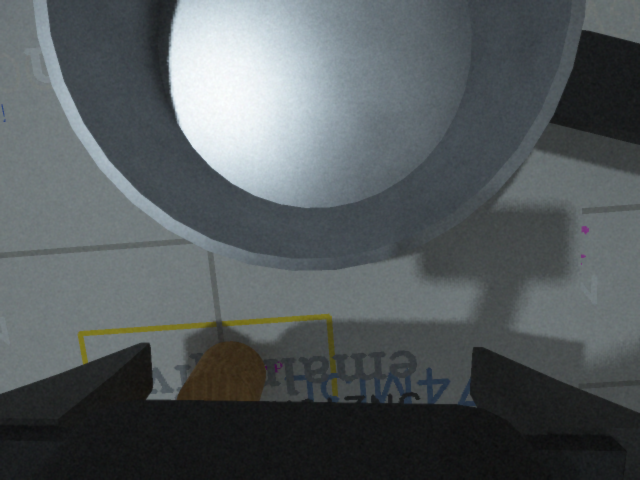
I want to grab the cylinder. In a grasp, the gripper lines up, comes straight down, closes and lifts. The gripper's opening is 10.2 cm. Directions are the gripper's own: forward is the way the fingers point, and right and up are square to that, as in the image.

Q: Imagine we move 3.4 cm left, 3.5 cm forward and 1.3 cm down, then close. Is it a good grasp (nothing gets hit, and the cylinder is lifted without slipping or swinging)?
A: Yes
